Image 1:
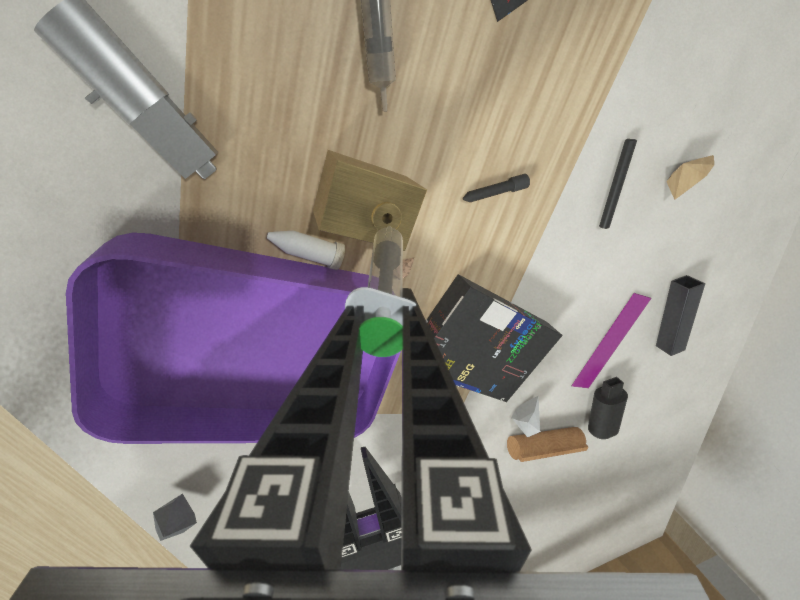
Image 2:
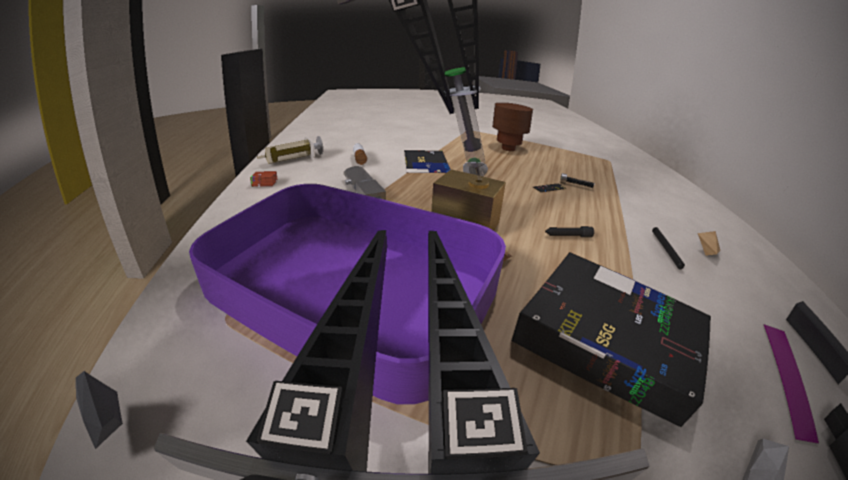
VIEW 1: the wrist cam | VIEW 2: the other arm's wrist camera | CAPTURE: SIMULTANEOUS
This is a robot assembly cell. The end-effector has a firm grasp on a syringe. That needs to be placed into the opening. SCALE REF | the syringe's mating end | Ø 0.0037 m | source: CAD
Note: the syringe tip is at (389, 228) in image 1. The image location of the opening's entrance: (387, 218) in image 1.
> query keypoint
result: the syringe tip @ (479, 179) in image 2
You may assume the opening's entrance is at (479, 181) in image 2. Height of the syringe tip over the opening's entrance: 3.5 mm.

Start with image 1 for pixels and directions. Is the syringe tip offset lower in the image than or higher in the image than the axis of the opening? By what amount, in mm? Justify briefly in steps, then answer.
Tip at (389, 228), opening at (387, 218)
Gap along the axis ≈ 3.5 mm
Pushed straight in, it lands at (387, 226)
Its miss has a component of 7.7 px toward the bottom of the picture
Scale that way ≈ 1.75 px/mm
Offset = 7.7 / 1.75 = 4.4 mm
Final answer: Lower, 4.4 mm
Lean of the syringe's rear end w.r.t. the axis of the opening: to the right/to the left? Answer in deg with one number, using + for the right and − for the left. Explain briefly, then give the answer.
Tip at (389, 228)
50 mm back along its center line: (385, 277)
If it were straight, that would be at (419, 263)
The difference has a component of 31.8 px to the left
At about 2.2 px/mm, that's 31.8 / 2.2 = 14.5 mm
Its rear end leans asin(14.5 / 50) = 17° that way, so its tip points to the right
Final answer: -17
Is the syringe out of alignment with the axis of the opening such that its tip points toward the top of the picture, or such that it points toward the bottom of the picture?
Up
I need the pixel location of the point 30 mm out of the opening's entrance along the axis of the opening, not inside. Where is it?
(403, 236)
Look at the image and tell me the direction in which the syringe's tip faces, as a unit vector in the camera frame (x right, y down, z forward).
[0.01, -0.59, 0.81]
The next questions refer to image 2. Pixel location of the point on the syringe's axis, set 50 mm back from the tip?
(467, 122)
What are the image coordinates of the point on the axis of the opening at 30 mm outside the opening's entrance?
(483, 146)
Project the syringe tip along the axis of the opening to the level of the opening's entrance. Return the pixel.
(479, 183)
